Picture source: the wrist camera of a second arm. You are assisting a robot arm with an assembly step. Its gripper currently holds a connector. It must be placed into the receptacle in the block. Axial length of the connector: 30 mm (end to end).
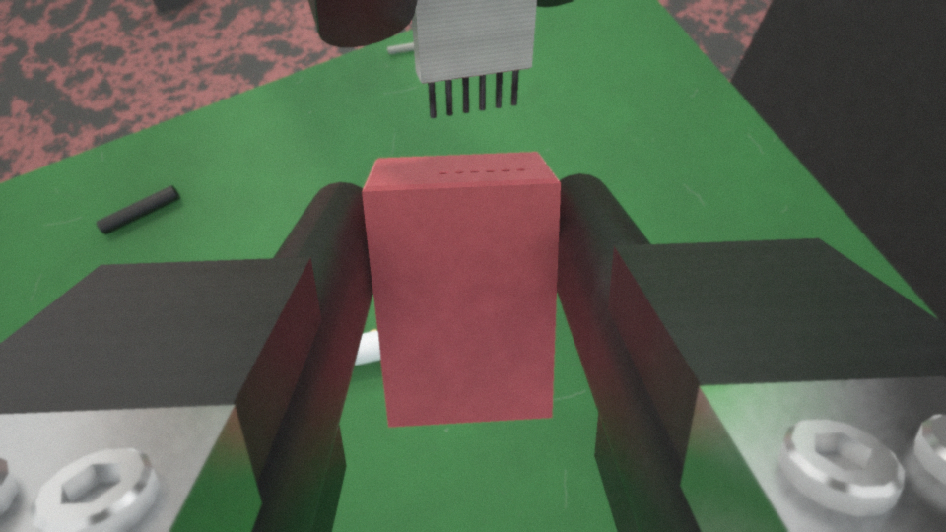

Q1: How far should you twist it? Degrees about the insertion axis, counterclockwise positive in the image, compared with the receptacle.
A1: -13

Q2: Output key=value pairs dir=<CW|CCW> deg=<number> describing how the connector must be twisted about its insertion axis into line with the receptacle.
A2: dir=CW deg=13

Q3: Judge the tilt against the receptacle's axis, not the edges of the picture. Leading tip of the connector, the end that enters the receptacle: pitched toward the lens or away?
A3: Away

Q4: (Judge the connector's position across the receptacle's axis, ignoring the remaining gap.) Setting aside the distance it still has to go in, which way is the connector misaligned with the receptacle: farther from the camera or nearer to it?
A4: Nearer

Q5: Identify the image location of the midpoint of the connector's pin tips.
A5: (474, 110)

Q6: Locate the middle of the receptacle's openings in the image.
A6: (482, 171)

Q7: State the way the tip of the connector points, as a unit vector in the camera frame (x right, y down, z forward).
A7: [0.01, 0.71, 0.70]

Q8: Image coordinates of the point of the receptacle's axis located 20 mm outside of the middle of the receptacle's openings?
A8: (479, 40)

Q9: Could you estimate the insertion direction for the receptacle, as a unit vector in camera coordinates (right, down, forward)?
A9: [0.03, 0.91, 0.40]

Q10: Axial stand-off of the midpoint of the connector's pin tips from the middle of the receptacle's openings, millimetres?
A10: 10.3 mm

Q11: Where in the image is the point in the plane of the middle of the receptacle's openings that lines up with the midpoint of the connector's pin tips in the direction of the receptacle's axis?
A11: (476, 177)
